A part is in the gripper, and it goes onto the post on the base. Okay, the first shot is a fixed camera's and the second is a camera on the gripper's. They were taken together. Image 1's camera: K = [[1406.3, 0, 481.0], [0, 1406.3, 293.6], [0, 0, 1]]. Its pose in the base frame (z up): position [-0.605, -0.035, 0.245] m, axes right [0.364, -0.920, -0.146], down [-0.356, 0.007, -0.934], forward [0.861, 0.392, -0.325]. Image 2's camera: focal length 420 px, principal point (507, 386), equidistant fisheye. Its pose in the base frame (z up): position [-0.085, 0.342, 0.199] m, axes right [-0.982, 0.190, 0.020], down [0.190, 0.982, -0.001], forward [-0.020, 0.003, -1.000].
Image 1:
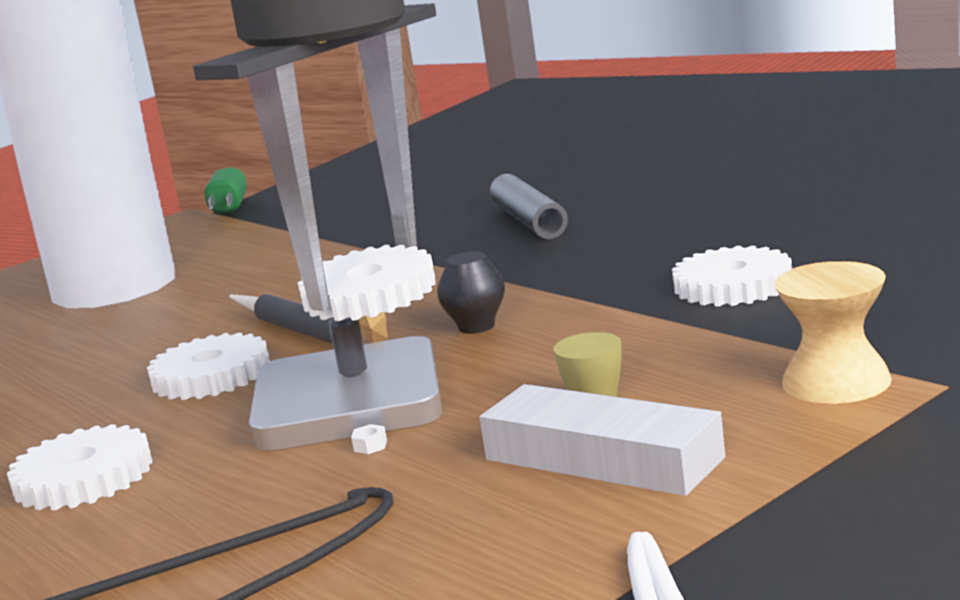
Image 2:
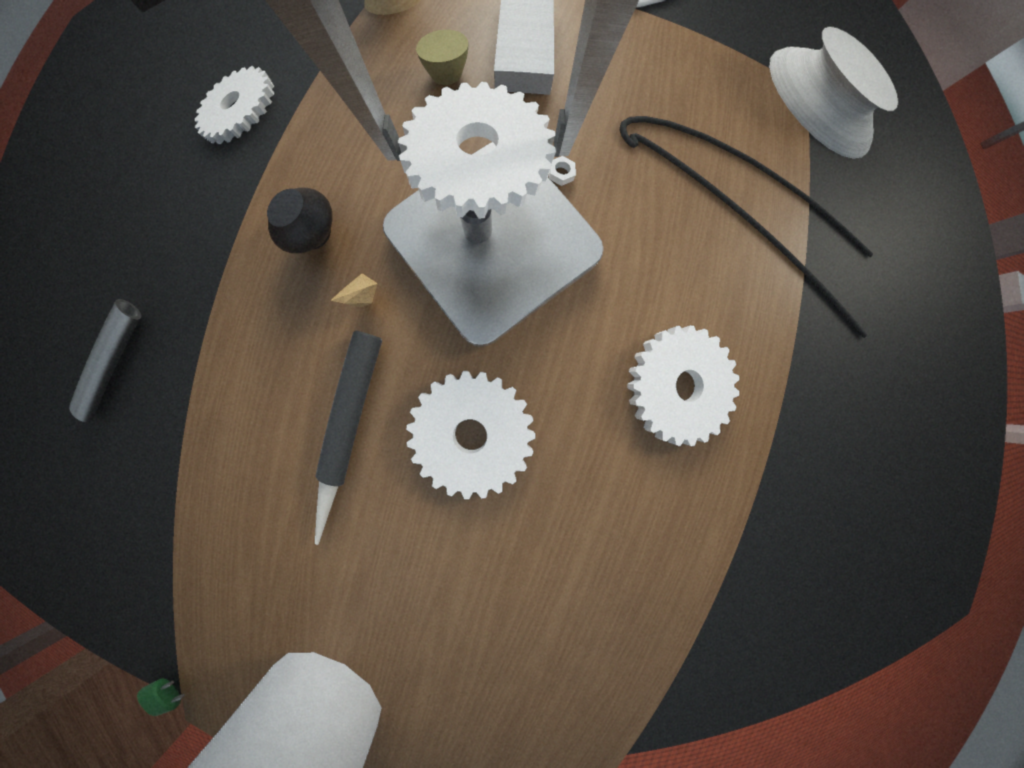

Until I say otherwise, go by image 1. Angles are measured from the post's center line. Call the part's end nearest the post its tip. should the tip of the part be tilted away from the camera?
no
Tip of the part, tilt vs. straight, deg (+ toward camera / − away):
-2°
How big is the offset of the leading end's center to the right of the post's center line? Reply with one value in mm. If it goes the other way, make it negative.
+13.4
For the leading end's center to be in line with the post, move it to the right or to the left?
left
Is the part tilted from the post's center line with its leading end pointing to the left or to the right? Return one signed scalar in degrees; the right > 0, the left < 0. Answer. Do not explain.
+2
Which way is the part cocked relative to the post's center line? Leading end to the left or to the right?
right
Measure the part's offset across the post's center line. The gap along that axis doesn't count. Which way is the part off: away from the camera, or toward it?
toward
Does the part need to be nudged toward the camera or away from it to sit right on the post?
Away from it
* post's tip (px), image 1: (343, 316)
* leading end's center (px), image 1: (369, 292)
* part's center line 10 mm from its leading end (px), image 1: (364, 271)
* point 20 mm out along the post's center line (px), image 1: (335, 274)
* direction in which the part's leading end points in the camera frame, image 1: [0.17, 0.91, 0.37]
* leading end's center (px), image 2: (477, 152)
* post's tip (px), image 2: (474, 207)
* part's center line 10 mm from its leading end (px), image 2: (477, 138)
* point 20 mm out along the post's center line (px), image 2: (471, 185)
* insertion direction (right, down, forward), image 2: [-0.02, 0.00, 1.00]
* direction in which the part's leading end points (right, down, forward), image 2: [-0.07, 0.00, 1.00]
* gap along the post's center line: 13.3 mm
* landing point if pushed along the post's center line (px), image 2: (478, 168)
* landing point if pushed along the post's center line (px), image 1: (374, 320)
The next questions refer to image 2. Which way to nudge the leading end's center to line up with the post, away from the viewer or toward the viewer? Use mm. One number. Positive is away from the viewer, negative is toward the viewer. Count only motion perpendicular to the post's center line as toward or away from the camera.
-18.5
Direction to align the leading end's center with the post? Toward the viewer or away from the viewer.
toward
